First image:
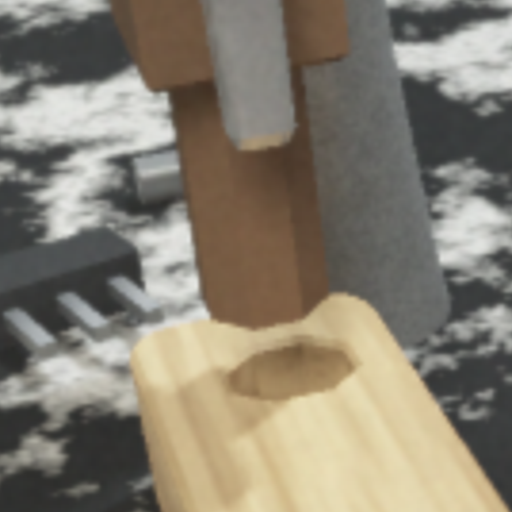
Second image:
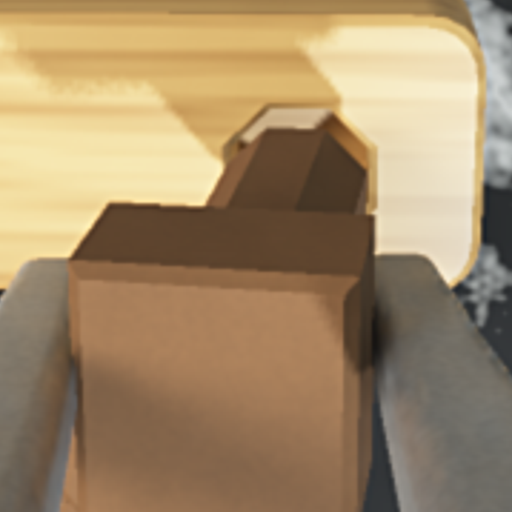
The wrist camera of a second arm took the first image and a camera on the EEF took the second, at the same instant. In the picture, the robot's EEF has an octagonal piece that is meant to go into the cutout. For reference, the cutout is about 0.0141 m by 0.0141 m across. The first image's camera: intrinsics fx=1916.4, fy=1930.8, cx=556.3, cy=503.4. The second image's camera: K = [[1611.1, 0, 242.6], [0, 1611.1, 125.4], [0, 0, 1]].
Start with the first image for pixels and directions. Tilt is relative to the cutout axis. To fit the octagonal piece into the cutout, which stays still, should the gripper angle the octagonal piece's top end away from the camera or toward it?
Angle the top end 6 degrees away from the camera.
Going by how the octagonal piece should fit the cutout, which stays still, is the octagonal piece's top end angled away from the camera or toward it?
The top end is angled 6 degrees toward the camera.
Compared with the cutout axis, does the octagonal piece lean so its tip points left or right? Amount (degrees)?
left, 1°
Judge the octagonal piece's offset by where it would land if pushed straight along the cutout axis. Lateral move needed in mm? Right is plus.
1.5 mm
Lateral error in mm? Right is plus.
-1.5 mm
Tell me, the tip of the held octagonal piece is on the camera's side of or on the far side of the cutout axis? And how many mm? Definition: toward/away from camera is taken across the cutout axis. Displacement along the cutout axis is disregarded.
camera's side, 0.4 mm
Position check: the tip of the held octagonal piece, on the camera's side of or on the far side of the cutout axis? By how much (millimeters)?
camera's side, 0.4 mm
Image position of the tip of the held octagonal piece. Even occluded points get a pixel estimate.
[265, 295]
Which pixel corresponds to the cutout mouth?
[289, 366]
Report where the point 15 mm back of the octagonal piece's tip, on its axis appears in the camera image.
[247, 174]
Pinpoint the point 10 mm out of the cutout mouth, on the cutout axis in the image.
[277, 287]
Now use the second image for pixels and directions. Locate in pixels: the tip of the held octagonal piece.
[296, 195]
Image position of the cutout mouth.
[299, 177]
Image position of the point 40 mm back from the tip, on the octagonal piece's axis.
[221, 383]
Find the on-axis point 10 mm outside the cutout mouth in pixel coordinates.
[297, 212]
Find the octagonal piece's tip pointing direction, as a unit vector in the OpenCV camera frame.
[0.17, -0.30, 0.94]
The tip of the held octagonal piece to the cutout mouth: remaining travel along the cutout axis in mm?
9.3 mm
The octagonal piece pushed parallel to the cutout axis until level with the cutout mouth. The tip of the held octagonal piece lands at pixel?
[298, 163]
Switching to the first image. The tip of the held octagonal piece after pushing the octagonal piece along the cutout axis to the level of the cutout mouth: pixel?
[276, 370]
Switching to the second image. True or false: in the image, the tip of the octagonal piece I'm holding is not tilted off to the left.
True
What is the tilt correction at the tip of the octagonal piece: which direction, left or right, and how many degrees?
Left, 6°
